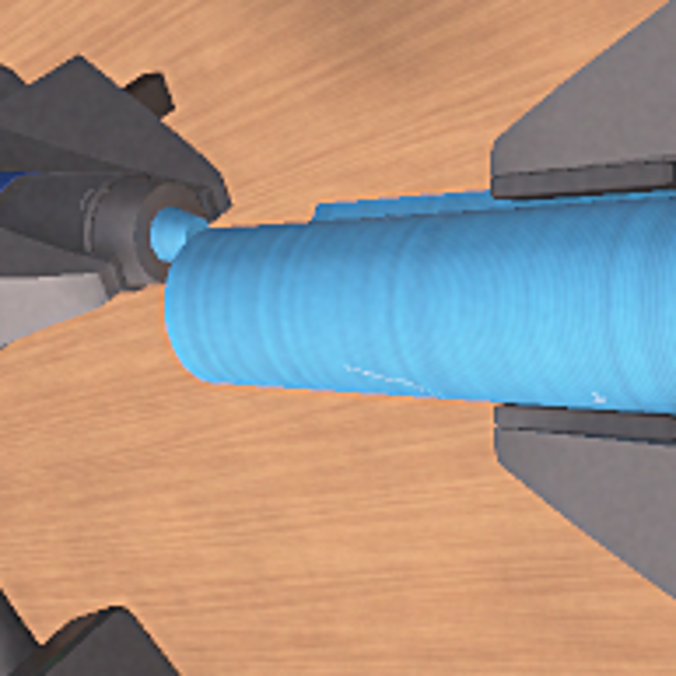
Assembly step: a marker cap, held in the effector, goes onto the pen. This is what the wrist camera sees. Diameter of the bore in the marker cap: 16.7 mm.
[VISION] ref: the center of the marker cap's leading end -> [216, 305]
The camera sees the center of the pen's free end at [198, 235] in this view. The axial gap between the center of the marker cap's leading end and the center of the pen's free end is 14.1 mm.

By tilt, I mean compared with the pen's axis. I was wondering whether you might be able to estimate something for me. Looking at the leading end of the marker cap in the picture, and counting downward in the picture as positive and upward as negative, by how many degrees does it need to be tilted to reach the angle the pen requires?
-5°
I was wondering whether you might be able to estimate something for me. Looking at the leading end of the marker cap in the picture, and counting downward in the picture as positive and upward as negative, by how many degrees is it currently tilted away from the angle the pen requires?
+5°
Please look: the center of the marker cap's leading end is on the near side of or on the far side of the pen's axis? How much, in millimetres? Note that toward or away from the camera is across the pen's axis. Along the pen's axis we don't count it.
Near side, 11 mm
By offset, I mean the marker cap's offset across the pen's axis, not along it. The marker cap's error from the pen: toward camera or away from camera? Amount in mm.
Toward camera, 11 mm.
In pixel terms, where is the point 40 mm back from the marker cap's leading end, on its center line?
[564, 305]
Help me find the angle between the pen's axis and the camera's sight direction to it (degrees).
47°
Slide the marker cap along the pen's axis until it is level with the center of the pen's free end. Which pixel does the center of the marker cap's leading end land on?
[132, 296]
